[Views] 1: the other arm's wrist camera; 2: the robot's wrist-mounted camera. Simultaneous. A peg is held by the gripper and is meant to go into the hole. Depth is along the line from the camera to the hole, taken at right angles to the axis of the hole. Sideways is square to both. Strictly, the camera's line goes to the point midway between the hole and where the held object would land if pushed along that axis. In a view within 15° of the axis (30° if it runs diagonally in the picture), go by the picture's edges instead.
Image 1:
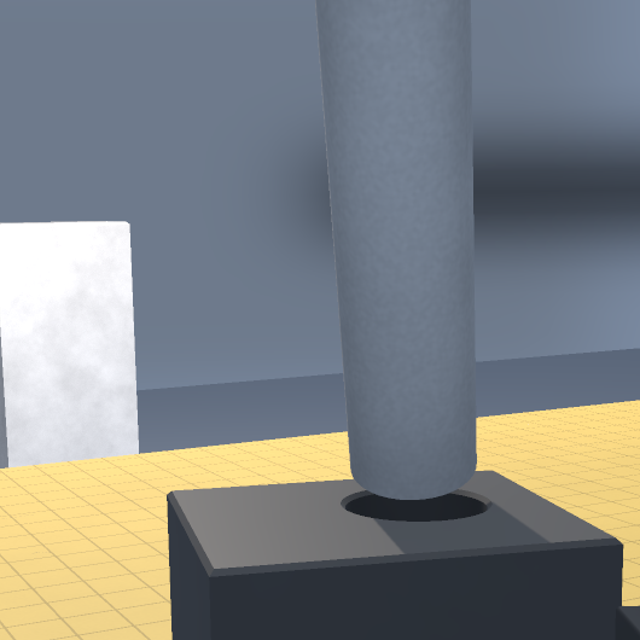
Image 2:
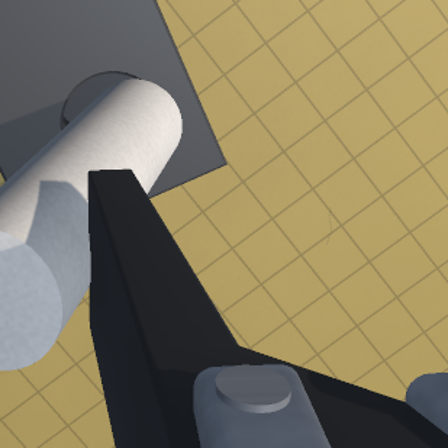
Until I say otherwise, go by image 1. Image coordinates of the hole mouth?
[416, 502]
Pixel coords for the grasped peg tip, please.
[413, 464]
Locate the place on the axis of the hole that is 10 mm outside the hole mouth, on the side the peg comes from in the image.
[416, 426]
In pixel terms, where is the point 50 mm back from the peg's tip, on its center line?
[396, 88]
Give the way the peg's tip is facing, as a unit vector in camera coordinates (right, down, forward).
[0.09, 0.85, 0.52]
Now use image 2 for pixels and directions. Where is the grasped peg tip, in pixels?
[136, 123]
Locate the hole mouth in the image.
[112, 121]
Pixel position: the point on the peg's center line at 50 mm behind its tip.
[54, 222]
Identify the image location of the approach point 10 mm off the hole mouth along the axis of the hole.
[119, 136]
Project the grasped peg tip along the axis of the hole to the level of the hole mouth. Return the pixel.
[133, 117]
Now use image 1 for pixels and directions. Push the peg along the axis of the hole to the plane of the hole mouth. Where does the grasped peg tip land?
[413, 495]
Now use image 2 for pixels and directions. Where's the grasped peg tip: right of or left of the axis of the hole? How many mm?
right, 4 mm
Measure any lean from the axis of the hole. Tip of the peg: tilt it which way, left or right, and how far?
19° to the left
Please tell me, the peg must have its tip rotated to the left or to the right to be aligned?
To the left.
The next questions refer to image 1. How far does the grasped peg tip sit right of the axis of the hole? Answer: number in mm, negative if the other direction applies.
0
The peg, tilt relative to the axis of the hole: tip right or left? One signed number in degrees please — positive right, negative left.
+2
